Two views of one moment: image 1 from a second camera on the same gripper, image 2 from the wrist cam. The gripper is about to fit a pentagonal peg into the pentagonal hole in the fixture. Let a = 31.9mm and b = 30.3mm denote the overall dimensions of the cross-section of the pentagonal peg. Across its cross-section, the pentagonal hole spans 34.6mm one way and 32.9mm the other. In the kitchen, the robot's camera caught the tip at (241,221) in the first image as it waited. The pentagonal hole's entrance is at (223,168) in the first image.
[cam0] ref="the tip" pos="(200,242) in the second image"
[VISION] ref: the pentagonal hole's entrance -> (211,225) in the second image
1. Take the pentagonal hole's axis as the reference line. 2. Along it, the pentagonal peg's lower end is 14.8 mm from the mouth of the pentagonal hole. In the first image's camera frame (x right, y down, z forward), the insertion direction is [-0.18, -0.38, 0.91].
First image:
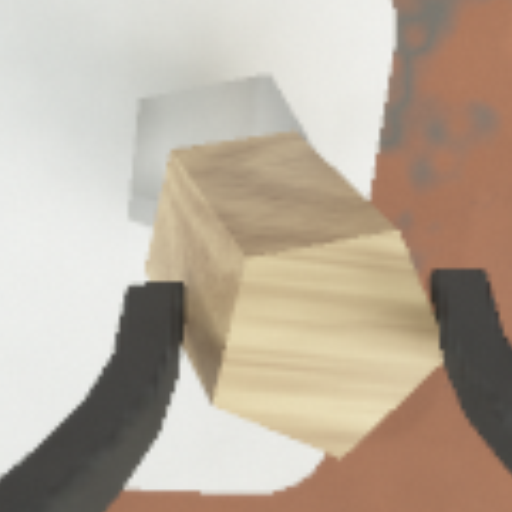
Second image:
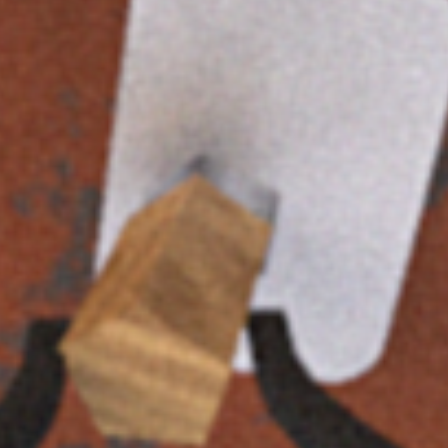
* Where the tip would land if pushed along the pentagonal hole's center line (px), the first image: (237,184)

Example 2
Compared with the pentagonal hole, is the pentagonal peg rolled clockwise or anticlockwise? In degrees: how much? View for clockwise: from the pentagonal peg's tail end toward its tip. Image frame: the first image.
Clockwise, 6.9°

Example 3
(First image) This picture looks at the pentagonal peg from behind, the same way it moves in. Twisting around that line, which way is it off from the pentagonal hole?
Clockwise.
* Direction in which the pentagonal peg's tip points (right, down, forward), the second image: [0.16, -0.51, 0.84]

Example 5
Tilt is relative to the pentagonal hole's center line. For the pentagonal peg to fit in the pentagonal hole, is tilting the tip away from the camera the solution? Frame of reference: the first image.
No

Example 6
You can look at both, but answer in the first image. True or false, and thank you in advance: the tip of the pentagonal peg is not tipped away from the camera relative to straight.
False
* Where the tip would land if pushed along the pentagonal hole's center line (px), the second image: (201,213)

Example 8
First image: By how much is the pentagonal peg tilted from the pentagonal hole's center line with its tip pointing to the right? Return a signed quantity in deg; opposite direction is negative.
-11.2

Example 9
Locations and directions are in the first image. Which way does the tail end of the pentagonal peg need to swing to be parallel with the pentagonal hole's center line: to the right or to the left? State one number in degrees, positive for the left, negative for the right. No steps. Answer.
11.2

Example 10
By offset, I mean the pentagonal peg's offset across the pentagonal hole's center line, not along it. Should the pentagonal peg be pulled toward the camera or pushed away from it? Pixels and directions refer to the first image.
pulled

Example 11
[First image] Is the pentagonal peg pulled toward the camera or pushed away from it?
pushed
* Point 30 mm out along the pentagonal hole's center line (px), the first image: (231,246)
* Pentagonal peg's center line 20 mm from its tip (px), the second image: (180,294)
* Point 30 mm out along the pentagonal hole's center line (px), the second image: (209,290)
